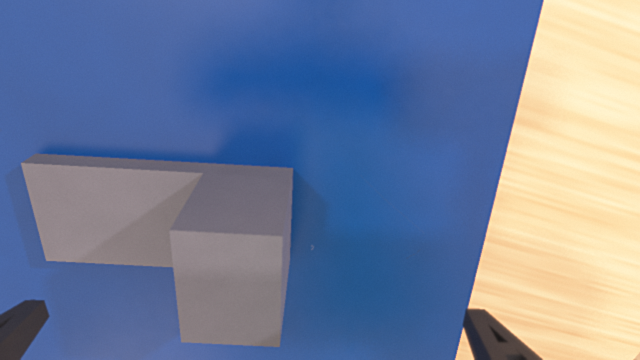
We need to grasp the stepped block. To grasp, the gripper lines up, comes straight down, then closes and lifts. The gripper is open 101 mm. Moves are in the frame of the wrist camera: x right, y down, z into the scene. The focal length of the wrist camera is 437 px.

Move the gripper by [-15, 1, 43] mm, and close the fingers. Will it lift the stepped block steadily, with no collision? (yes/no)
yes

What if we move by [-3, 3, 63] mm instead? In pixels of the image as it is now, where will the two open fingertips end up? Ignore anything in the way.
[142, 268] and [403, 273]

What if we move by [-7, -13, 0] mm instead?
[16, 255] and [433, 263]

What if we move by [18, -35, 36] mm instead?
[171, 168] and [483, 174]

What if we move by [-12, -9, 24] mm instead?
[59, 252] and [398, 259]
